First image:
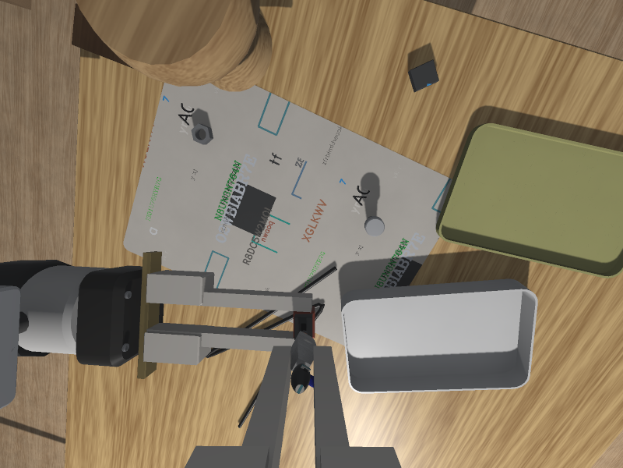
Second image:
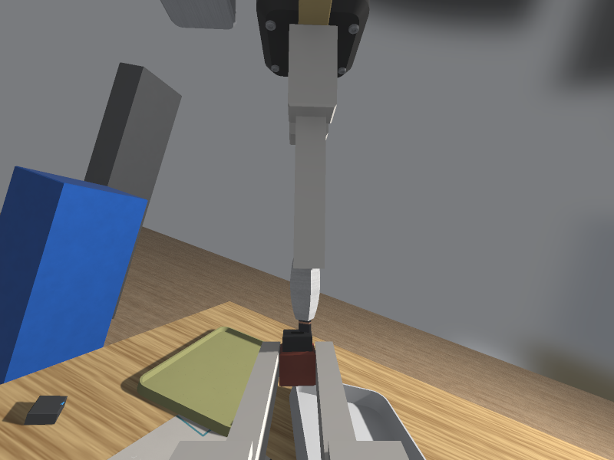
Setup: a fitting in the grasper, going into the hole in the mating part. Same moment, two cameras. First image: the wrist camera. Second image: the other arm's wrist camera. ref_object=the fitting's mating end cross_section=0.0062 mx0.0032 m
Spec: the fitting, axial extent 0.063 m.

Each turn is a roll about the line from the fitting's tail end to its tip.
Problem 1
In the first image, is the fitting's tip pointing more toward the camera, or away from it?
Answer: Away
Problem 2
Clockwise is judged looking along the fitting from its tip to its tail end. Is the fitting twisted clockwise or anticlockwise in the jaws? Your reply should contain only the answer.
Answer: Anticlockwise
